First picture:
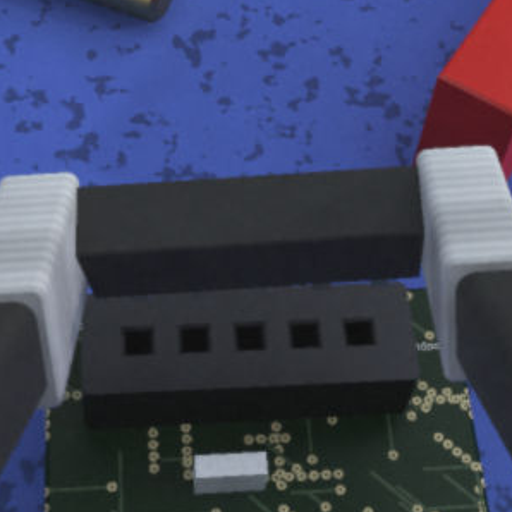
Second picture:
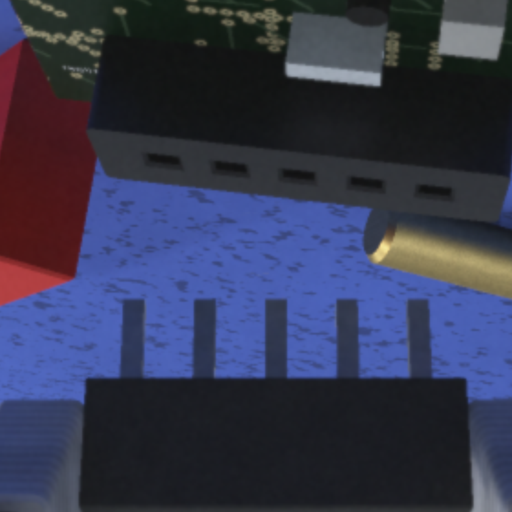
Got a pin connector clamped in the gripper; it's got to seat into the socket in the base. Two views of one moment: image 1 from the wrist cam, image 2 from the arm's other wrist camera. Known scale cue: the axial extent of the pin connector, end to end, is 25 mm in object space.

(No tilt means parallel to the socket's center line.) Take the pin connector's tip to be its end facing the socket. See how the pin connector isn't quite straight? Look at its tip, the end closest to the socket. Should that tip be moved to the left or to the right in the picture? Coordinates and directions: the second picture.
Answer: Right
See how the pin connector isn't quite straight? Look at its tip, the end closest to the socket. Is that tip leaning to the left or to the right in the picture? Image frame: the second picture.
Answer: Left
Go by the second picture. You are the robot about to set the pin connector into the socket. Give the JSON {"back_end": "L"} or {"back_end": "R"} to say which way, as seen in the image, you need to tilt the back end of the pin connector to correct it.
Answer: {"back_end": "L"}
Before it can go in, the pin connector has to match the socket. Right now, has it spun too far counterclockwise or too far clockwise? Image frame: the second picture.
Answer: clockwise
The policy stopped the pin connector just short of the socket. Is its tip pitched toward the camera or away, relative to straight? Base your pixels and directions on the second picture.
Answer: Its tip is pitched away from the camera.
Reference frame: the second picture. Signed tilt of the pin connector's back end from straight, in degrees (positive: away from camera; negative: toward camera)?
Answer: -9°
